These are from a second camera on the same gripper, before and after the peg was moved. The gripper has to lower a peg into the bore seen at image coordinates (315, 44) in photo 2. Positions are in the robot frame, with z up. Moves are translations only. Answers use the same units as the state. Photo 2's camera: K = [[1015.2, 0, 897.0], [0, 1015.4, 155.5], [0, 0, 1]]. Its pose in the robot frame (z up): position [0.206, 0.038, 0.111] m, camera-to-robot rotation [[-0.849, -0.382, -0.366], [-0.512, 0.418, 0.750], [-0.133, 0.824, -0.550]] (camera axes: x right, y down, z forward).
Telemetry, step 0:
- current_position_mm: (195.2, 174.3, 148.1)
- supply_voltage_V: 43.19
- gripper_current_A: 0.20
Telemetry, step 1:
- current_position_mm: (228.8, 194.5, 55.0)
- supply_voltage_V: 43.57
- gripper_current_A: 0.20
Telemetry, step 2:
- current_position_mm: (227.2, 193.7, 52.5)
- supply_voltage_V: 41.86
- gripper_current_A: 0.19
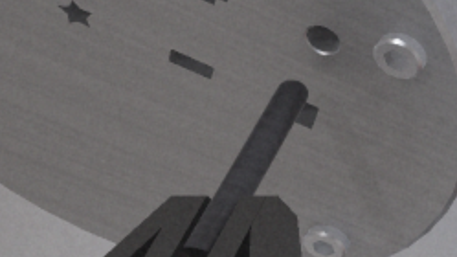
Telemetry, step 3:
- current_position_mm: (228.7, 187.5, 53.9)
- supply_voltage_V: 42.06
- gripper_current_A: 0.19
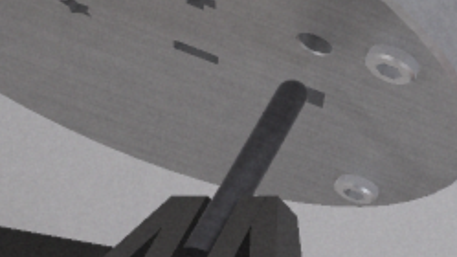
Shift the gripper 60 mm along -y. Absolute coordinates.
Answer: (228.7, 127.5, 53.9)
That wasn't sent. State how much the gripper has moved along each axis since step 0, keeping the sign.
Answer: (33.5, 13.2, -94.2)
